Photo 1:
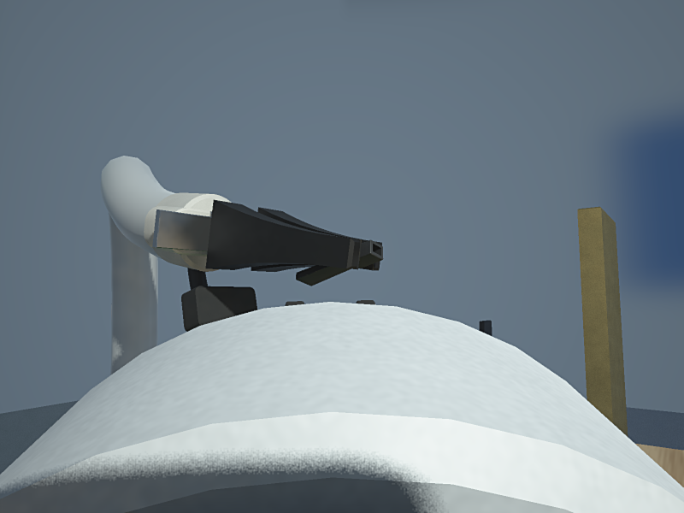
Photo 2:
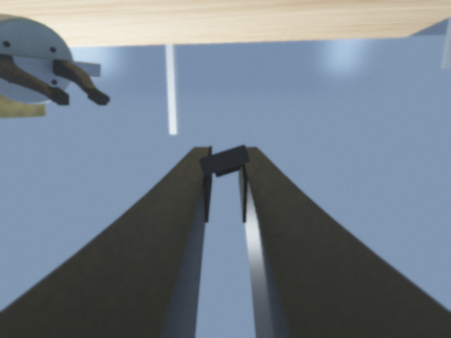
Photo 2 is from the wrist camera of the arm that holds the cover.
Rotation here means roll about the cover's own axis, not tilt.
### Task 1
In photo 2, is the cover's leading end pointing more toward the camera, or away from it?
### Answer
away

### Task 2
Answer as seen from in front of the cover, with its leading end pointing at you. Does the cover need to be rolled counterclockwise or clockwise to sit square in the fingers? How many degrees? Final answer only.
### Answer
counterclockwise, 18°

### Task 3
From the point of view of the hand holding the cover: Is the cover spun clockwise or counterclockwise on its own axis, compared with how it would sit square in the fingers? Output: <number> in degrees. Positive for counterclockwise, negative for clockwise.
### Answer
18

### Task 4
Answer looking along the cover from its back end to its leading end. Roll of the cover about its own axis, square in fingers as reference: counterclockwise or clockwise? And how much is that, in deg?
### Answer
counterclockwise, 18°

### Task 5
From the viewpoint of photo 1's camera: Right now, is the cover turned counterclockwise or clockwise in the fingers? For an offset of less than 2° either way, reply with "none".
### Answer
clockwise
